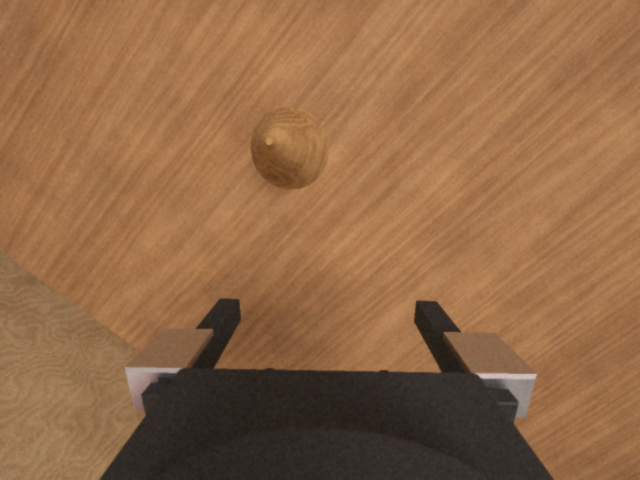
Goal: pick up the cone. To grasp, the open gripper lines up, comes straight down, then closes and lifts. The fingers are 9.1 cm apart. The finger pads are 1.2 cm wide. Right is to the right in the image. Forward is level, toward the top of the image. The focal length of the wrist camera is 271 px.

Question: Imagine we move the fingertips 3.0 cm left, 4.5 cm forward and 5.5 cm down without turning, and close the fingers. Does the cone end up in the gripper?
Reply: No.

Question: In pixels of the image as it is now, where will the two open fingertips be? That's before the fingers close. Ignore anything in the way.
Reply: (216, 207) and (350, 207)

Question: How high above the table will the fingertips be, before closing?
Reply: 6.4 cm

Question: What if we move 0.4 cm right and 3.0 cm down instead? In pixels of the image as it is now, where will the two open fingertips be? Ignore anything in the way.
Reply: (261, 285) and (406, 286)

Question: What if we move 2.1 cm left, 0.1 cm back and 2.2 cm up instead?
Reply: (179, 335) and (383, 338)

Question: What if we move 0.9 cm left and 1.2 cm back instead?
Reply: (225, 328) and (395, 330)

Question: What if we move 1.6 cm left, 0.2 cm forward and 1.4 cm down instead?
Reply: (219, 292) and (378, 294)
